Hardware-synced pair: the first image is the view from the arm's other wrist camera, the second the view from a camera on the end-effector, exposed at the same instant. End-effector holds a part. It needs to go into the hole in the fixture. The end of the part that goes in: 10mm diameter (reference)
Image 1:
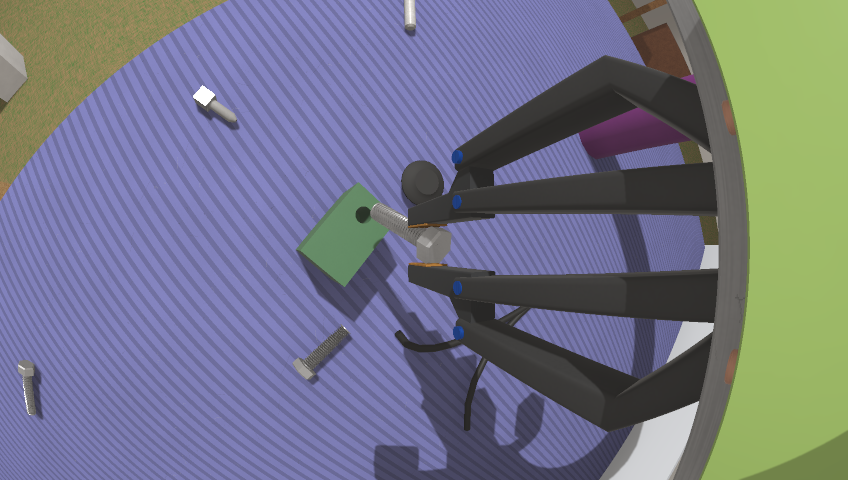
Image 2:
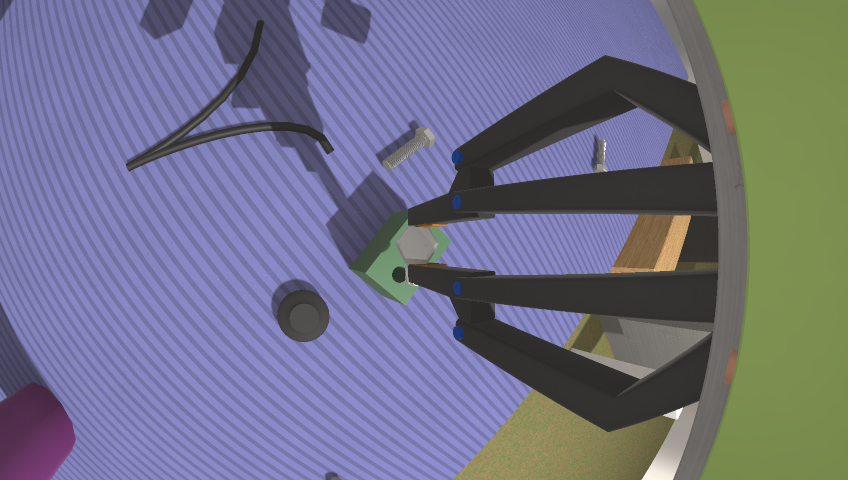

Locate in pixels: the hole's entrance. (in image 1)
(363, 215)
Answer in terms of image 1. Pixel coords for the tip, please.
(377, 211)
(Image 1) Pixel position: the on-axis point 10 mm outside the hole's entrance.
(368, 213)
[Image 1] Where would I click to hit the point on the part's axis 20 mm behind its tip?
(401, 225)
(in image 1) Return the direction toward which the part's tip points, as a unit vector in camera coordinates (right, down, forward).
[-0.68, -0.42, 0.60]
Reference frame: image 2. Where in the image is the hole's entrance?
(399, 274)
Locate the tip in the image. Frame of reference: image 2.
(413, 278)
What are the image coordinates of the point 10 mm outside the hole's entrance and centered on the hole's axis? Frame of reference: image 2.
(406, 276)
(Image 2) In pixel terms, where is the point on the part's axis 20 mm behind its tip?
(415, 264)
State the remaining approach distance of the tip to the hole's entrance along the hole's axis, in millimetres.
23 mm
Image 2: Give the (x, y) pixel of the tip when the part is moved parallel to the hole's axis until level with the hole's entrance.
(398, 274)
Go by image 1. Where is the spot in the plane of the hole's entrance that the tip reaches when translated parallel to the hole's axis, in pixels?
(365, 215)
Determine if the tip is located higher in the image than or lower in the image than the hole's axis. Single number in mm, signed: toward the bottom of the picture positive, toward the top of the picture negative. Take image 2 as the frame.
0
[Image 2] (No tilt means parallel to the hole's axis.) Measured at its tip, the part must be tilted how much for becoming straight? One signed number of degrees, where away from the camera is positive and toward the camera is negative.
-28°
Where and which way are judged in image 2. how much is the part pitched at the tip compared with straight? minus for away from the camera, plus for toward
-28°
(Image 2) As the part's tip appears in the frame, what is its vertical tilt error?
Tip tilted down
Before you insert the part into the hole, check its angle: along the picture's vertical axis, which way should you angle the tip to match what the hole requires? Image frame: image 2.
Up
